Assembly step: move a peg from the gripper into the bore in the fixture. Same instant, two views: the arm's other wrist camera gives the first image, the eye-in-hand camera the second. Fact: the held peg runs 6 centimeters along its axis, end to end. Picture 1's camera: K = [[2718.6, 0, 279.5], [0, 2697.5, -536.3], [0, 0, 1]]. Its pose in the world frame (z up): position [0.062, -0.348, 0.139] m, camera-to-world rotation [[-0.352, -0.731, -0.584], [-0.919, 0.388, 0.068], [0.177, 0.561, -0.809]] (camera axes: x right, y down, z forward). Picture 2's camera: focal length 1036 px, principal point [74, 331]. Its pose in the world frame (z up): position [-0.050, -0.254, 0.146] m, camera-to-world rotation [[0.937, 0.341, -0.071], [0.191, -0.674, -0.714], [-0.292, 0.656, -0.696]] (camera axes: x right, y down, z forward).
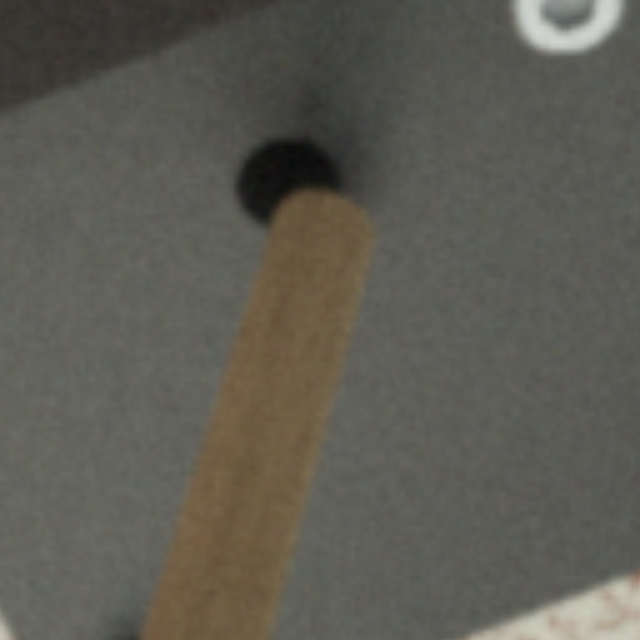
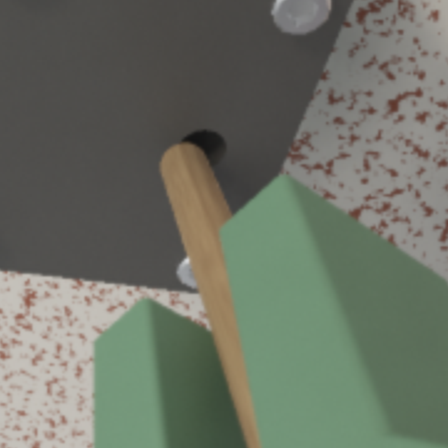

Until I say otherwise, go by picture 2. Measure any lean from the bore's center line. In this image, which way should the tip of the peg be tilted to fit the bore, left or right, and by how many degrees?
Right, 4 degrees
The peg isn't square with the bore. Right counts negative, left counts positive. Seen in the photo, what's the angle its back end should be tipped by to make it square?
4°
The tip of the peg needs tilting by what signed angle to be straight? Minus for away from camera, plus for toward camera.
+18°
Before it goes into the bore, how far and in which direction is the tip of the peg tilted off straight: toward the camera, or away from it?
18° away from the camera
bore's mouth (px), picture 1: [288, 184]
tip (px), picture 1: [326, 226]
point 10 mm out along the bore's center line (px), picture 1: [299, 293]
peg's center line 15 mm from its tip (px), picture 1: [264, 439]
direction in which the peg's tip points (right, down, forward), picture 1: [0.21, -0.44, 0.87]
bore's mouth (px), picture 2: [201, 150]
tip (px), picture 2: [183, 164]
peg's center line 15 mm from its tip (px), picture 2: [202, 213]
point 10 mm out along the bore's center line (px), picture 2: [212, 205]
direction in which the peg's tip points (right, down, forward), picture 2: [-0.04, -0.48, 0.88]
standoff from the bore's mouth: 2 mm
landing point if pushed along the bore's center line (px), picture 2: [181, 155]
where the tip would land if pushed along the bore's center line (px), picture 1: [323, 208]
